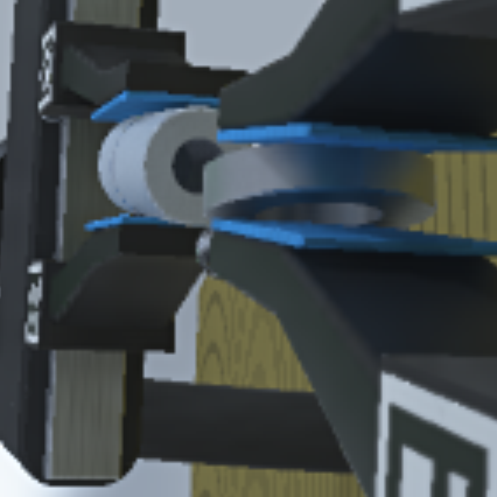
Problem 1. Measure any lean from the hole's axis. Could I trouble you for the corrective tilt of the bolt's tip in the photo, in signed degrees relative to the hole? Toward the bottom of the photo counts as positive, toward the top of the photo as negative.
-13.9°
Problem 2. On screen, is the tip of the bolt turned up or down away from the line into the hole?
down
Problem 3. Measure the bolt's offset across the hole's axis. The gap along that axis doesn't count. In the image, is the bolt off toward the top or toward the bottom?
Bottom
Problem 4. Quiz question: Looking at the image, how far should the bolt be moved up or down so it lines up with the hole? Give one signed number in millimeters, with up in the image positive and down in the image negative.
+11 mm
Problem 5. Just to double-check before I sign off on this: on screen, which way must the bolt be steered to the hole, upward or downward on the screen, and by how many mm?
Upward, 11 mm
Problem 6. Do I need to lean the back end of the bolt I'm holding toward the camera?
No.
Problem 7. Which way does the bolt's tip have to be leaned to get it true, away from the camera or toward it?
Toward
